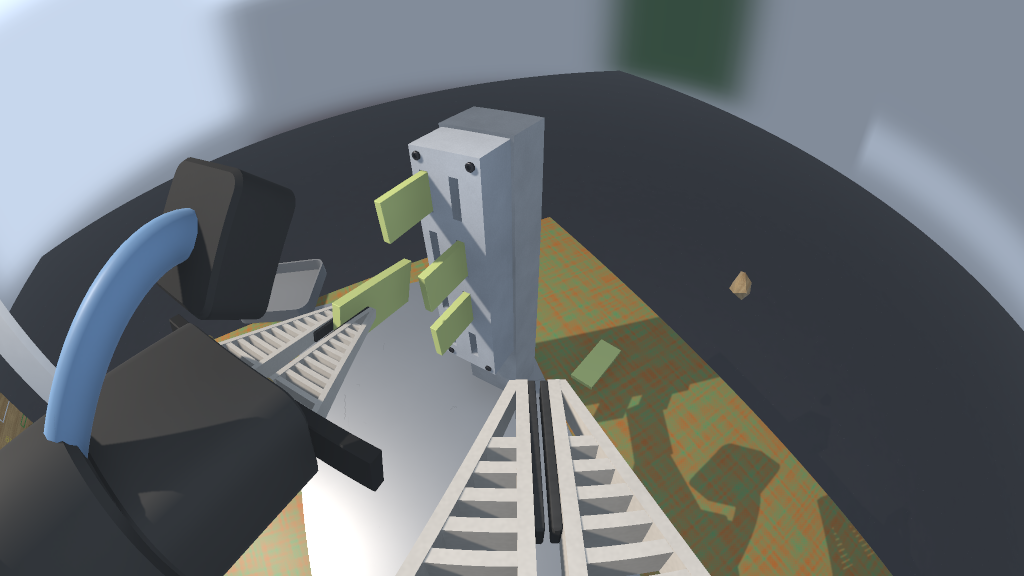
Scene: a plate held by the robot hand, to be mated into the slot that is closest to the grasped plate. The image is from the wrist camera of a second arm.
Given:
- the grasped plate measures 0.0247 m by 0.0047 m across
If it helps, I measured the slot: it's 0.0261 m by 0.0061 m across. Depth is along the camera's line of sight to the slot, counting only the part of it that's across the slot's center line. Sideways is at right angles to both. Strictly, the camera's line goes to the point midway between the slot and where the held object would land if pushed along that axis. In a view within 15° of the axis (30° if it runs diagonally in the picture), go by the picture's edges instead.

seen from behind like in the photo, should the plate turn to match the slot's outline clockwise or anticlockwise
anticlockwise
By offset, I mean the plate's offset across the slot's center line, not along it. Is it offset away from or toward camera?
Toward
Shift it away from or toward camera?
Away
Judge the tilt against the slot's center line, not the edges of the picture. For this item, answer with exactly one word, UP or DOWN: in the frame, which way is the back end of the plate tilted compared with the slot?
UP
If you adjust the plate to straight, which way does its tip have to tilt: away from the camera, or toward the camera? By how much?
Toward the camera, 21 degrees
